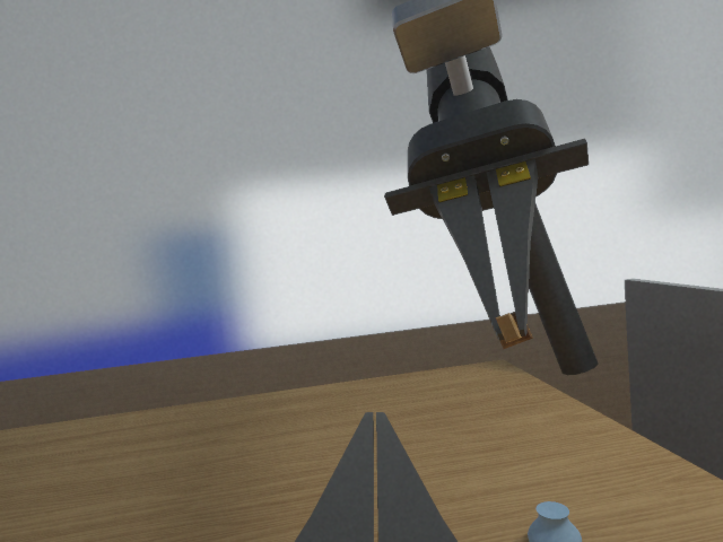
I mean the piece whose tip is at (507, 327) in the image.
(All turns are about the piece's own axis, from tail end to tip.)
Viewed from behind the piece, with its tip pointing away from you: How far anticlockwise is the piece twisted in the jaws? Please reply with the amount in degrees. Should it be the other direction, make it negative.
-11.1
